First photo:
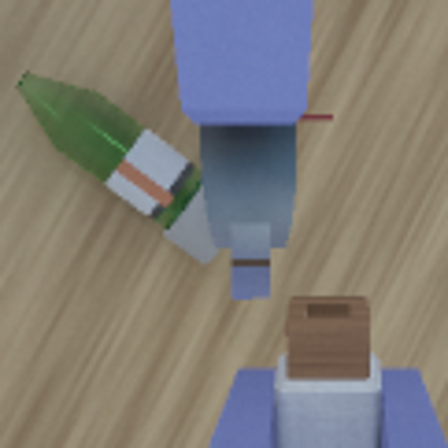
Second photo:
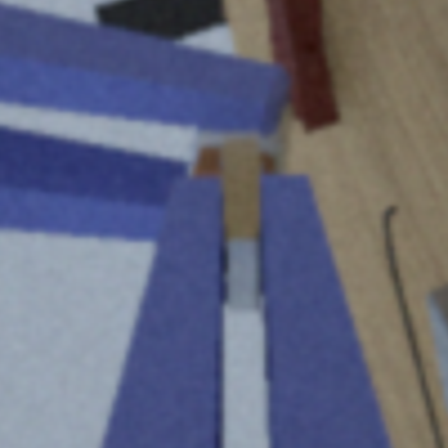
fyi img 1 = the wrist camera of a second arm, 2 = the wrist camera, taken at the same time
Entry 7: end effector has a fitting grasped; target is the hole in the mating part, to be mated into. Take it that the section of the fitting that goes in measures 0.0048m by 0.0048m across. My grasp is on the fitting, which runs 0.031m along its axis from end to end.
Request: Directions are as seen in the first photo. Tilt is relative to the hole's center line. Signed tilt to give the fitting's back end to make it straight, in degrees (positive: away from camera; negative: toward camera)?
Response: -8°

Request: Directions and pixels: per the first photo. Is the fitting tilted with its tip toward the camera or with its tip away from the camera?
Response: It's tilted 8° with its tip toward the camera.

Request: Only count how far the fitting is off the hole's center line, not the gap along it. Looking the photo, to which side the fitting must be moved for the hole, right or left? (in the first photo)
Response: Right

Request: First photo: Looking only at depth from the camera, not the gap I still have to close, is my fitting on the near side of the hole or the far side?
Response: It's on the far side.

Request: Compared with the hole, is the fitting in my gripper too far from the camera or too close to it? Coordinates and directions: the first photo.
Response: It's too far from the camera.

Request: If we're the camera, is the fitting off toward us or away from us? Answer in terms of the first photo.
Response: away from us
